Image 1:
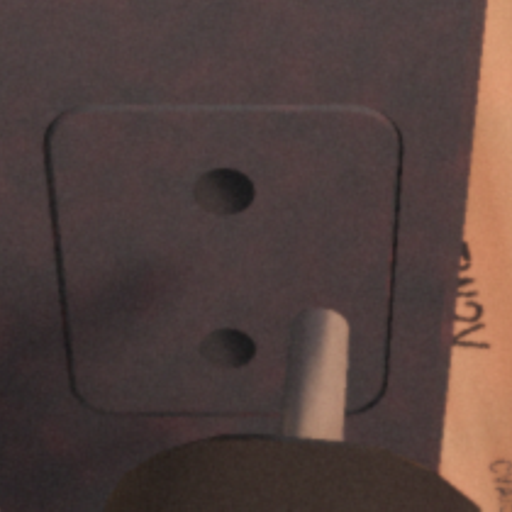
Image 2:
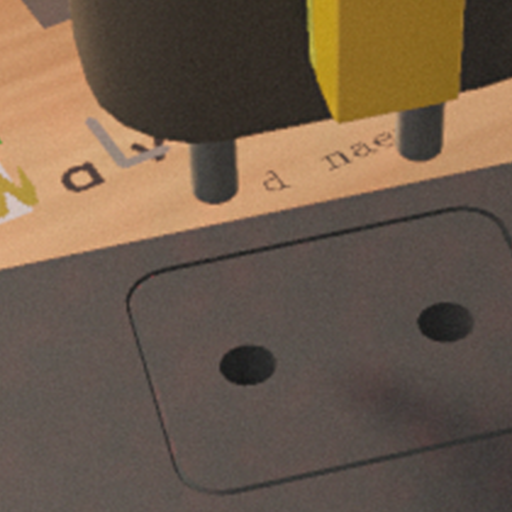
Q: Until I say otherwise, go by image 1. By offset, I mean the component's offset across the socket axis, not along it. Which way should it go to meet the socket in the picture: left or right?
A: Left

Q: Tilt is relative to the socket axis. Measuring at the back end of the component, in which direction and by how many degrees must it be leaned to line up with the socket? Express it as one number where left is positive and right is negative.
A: -6°

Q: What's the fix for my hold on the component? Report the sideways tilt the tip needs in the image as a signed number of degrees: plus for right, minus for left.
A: -6°

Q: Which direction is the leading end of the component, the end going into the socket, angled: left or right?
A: right
